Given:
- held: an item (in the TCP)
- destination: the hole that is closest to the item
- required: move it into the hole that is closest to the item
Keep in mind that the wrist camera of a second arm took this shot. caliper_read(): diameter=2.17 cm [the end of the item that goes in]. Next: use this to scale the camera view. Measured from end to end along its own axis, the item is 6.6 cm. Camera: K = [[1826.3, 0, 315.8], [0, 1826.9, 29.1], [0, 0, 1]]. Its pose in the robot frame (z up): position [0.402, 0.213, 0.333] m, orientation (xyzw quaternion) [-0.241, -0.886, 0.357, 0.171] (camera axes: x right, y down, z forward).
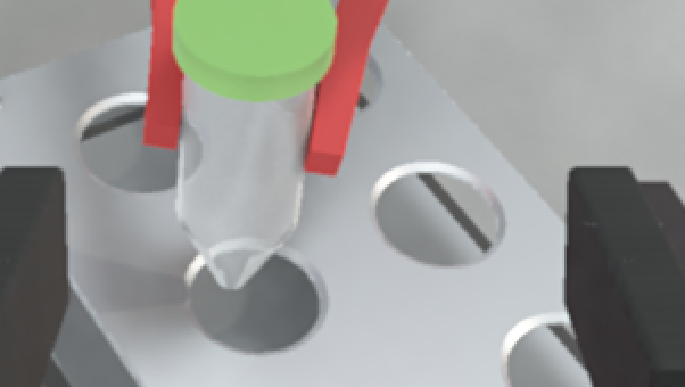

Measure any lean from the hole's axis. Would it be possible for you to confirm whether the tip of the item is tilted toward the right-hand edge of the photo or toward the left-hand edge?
It is tilted toward the right-hand edge.

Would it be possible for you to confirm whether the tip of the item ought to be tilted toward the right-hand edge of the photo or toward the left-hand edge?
It ought to be tilted toward the left-hand edge.

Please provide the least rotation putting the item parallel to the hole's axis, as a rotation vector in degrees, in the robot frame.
[-2, -2, 0]

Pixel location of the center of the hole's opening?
(255, 295)

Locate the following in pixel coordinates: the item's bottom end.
(231, 277)

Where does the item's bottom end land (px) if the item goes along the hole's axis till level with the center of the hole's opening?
(228, 293)

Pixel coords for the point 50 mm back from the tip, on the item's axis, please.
(249, 86)

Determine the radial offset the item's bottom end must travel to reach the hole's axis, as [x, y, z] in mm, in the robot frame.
[-4.2, 2.7, 0.0]

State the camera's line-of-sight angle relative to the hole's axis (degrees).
38°

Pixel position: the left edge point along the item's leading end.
(216, 275)

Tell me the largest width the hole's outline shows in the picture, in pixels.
132 px

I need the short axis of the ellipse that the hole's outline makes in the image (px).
104 px

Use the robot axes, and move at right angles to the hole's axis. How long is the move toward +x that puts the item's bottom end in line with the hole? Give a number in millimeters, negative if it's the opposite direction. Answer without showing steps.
-4

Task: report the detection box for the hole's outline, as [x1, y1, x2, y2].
[190, 243, 321, 349]

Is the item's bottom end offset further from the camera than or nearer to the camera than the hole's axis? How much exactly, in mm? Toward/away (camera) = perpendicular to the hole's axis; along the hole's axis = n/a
nearer, 1 mm

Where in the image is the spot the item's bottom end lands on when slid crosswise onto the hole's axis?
(258, 279)

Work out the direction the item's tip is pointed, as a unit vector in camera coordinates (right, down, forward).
[-0.09, 0.72, 0.68]

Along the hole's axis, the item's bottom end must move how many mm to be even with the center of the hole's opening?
5 mm

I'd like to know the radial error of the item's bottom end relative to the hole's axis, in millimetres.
5 mm
